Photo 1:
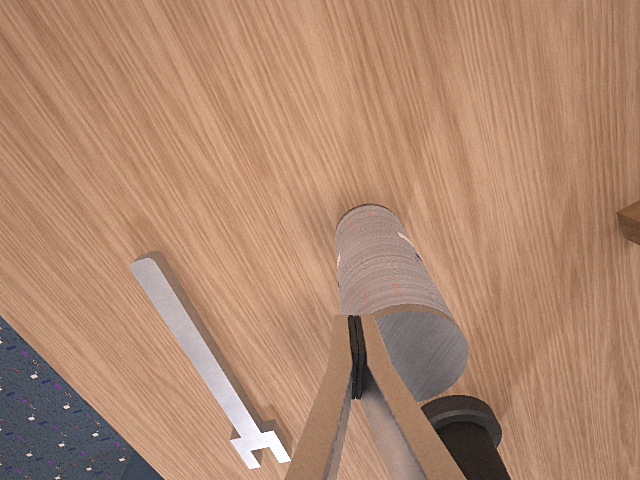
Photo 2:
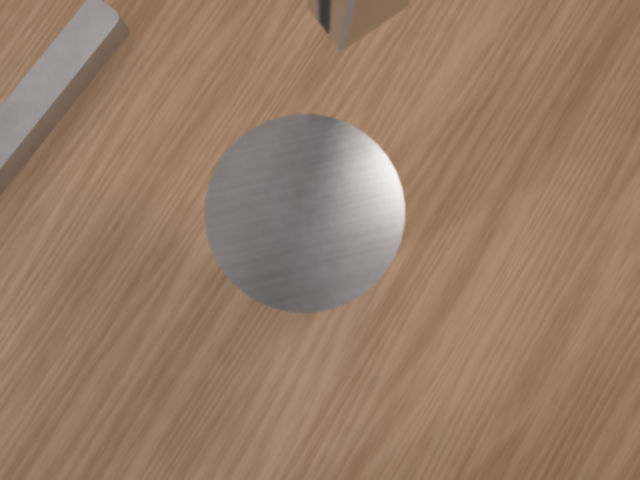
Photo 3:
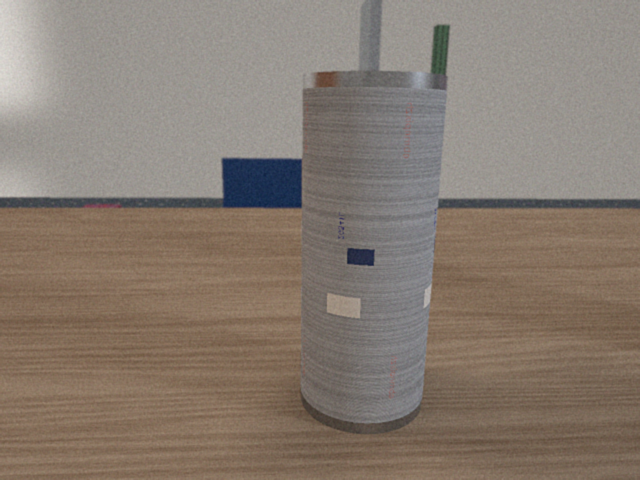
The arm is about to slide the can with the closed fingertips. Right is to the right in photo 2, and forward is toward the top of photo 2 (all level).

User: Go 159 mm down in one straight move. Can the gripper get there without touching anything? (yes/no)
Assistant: no
